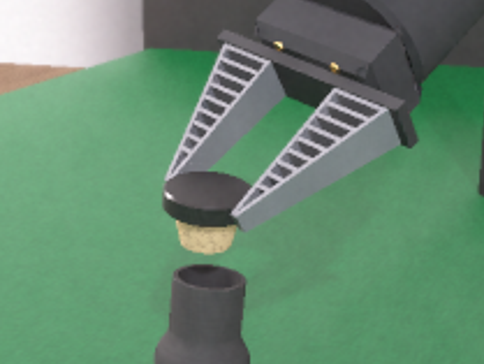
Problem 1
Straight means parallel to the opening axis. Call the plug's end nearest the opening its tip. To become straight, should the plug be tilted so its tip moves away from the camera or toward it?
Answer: It should be tilted so its tip moves toward the camera.

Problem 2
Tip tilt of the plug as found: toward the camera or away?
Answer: As found, the tip is tilted 7° away from the camera.

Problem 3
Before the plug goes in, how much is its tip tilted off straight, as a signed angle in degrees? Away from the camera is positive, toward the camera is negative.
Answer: +7°

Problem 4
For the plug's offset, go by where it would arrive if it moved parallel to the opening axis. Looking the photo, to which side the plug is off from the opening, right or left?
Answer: Left

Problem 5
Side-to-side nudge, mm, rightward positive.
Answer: 2.9 mm
